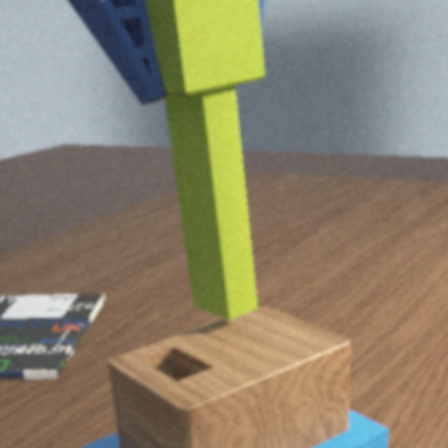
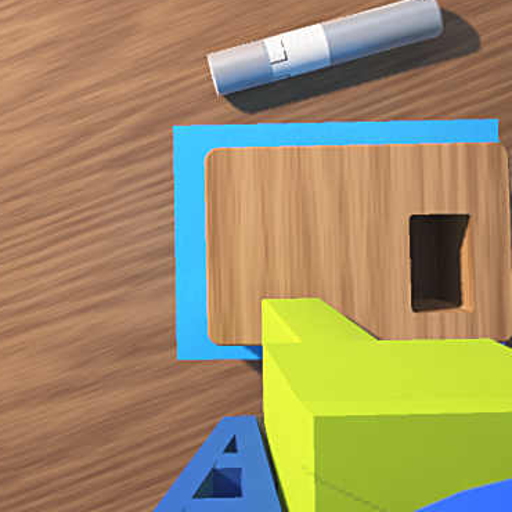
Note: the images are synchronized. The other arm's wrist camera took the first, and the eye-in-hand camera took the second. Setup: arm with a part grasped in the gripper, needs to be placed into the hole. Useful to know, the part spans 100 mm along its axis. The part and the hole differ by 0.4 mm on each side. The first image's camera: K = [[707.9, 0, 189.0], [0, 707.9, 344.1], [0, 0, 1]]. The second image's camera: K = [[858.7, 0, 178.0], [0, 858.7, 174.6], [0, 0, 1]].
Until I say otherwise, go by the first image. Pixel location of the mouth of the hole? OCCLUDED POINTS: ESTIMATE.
x=175, y=362
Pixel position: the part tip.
x=224, y=307
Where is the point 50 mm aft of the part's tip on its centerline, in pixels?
x=206, y=155
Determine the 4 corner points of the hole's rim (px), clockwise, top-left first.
x=138, y=358, x=174, y=346, x=214, y=367, x=177, y=381
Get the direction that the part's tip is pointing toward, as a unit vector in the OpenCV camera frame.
[0.13, 0.90, 0.41]
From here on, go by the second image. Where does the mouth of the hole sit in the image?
x=441, y=263
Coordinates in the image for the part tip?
x=292, y=347
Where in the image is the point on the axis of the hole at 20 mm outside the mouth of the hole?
x=470, y=269
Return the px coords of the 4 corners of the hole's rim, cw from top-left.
x=408, y=214, x=471, y=213, x=474, y=312, x=411, y=313
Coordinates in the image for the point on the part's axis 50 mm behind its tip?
x=343, y=410
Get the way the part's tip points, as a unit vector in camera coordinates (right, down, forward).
[-0.02, 0.01, 1.00]
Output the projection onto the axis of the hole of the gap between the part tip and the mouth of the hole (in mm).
4.2 mm
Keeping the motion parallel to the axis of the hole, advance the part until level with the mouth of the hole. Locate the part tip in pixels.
x=290, y=344
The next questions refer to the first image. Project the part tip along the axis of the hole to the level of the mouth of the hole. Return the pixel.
x=225, y=318
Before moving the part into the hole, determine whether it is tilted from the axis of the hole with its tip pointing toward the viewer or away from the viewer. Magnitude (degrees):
0°
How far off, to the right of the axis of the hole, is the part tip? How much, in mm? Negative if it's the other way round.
16.6
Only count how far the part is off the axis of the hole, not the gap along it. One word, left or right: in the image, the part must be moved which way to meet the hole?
left
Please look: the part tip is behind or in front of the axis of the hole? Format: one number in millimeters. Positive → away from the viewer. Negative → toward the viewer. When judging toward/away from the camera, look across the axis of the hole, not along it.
31.6
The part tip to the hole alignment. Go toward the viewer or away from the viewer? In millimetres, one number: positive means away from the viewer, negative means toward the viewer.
-31.6
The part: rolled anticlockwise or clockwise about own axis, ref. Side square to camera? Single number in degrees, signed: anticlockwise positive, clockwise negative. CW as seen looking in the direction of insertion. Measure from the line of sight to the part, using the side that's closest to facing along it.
36
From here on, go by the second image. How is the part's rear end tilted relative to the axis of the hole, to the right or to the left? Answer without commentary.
Right
